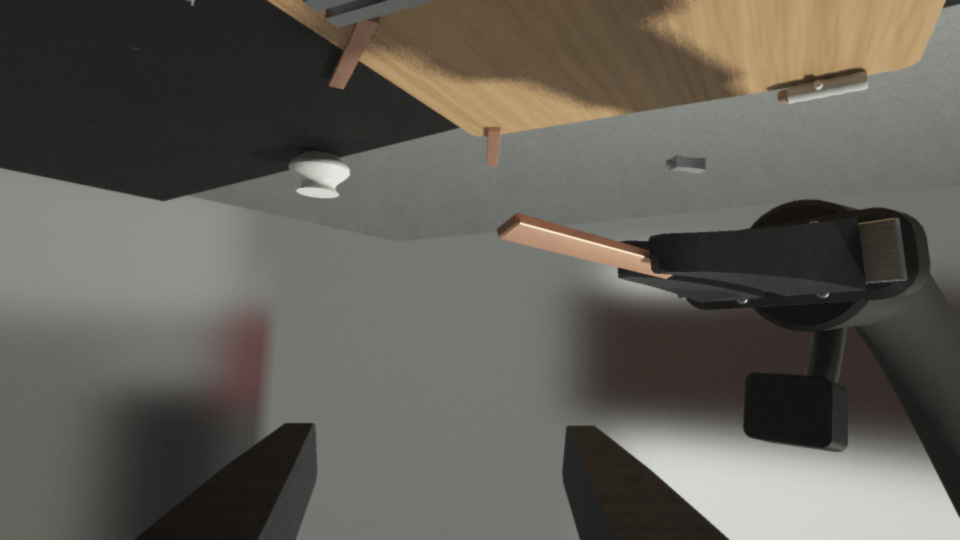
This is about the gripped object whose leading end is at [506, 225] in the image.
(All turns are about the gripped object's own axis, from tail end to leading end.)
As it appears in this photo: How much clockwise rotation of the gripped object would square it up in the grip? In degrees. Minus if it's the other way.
21

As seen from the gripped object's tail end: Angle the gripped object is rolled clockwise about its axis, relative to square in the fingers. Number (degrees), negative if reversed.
21
